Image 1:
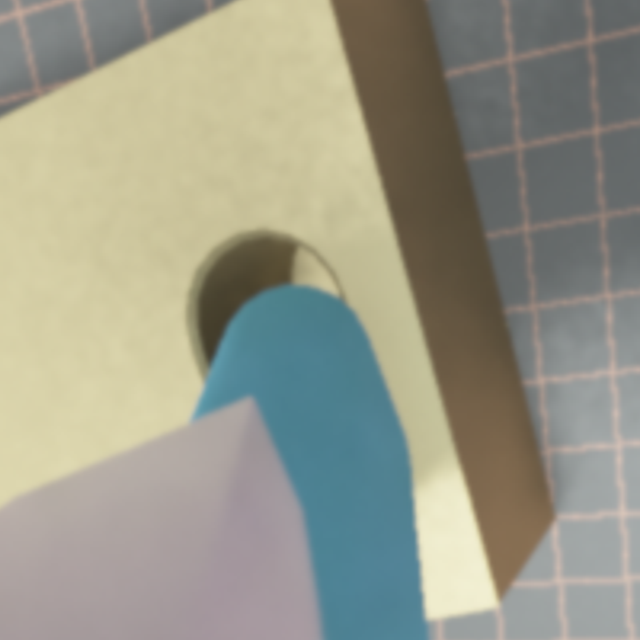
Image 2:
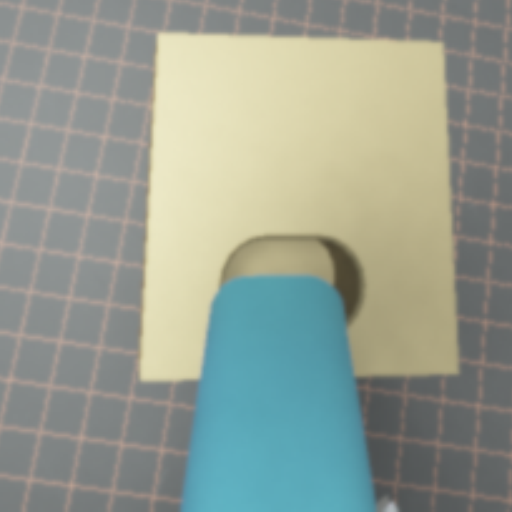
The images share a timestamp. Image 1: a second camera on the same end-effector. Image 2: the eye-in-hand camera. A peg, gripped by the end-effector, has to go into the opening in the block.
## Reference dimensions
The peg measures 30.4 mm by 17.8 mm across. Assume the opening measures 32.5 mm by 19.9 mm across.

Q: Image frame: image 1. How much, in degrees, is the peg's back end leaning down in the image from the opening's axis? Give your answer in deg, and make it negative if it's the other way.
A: 1

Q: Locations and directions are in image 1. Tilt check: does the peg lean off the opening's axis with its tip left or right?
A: Left

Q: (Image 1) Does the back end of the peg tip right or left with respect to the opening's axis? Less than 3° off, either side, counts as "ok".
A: Right

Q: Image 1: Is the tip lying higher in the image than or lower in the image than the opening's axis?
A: Lower

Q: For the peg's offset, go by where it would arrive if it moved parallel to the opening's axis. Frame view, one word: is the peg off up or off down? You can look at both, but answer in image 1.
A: down

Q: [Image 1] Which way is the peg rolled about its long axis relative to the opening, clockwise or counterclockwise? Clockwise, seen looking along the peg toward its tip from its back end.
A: Counterclockwise

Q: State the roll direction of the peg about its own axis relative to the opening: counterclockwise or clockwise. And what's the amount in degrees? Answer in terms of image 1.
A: Counterclockwise, 3°
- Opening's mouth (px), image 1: (283, 378)
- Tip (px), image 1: (317, 415)
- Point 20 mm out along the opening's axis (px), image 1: (212, 420)
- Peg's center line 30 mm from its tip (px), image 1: (307, 502)
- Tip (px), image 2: (276, 315)
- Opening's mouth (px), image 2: (293, 286)
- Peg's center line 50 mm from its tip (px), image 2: (277, 448)
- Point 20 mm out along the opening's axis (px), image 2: (308, 294)
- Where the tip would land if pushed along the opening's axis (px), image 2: (273, 312)
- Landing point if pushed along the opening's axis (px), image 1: (334, 403)
